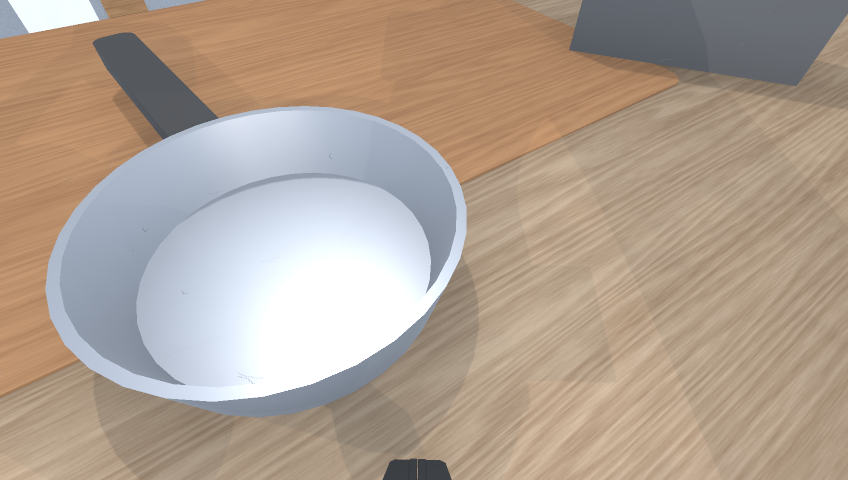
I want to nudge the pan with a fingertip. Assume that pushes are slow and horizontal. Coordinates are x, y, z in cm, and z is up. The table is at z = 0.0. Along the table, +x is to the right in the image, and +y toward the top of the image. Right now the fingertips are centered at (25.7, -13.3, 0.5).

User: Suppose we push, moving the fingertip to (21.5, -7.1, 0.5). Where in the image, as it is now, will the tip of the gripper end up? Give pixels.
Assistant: (306, 285)

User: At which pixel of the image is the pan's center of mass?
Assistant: (271, 231)

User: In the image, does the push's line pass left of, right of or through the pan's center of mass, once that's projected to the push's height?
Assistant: Through it

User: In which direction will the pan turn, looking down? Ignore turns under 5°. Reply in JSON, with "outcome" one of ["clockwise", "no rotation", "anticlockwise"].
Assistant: {"outcome": "no rotation"}
